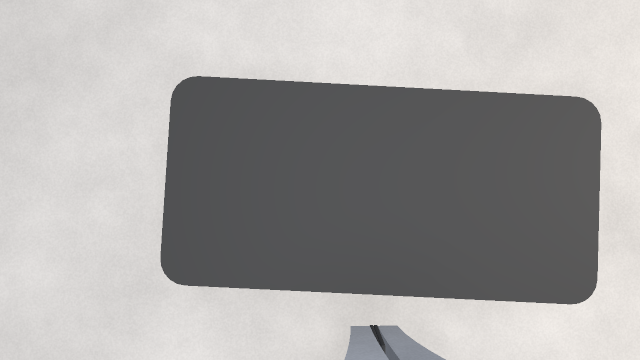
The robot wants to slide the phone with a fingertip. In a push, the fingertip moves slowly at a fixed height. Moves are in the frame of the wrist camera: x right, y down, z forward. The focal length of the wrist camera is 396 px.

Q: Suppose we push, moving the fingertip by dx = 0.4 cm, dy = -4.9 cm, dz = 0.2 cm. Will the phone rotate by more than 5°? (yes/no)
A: no
